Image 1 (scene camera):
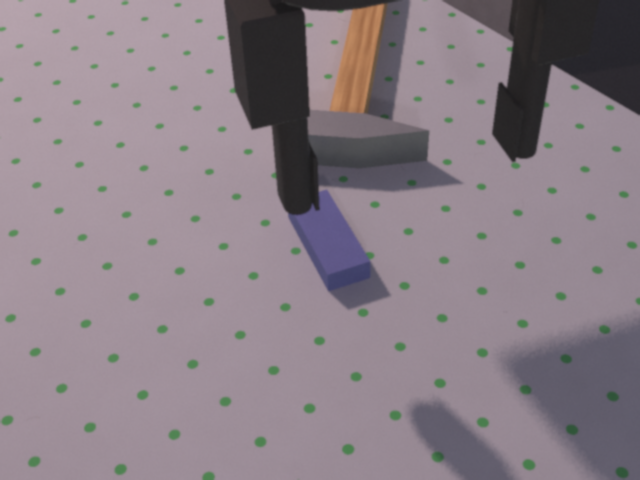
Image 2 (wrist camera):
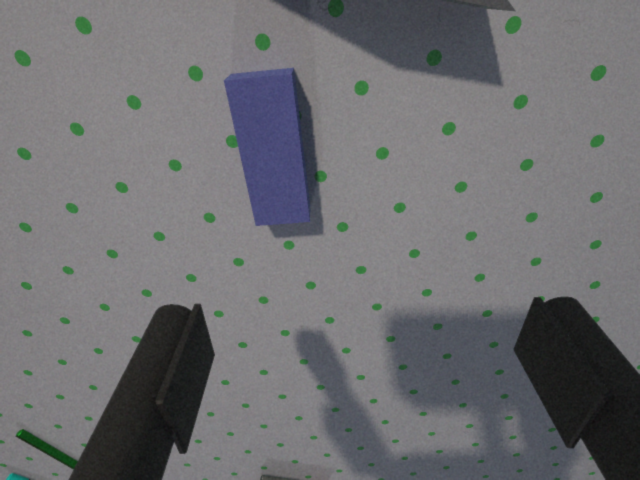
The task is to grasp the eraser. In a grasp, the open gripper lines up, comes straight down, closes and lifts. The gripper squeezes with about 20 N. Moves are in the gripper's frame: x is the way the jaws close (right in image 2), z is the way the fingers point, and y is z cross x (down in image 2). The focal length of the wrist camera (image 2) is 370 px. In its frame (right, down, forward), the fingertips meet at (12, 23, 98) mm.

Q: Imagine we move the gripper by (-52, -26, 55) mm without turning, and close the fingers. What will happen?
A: It's held firmly, and lifts cleanly.
